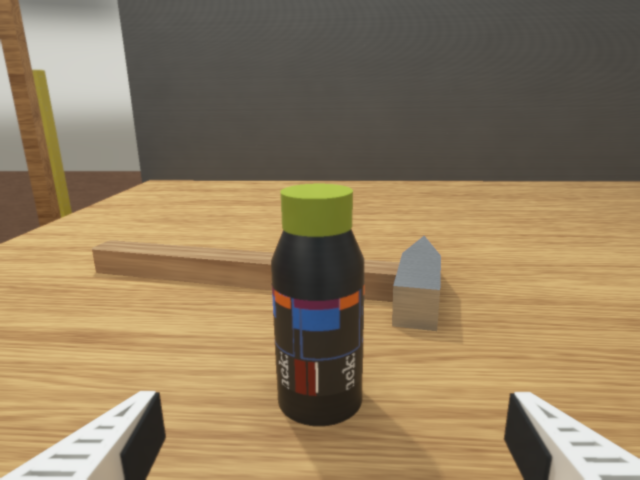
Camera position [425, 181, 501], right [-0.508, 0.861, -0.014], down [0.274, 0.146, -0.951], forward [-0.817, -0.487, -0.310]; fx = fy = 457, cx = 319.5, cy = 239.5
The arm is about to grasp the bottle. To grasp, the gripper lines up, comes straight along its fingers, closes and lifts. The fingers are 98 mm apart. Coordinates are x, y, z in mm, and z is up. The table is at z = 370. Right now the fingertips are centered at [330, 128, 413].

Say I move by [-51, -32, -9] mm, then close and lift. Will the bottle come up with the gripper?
Yes

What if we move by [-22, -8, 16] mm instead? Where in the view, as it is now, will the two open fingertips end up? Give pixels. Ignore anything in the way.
[194, 325] and [496, 324]

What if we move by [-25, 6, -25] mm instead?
[242, 437] and [531, 439]
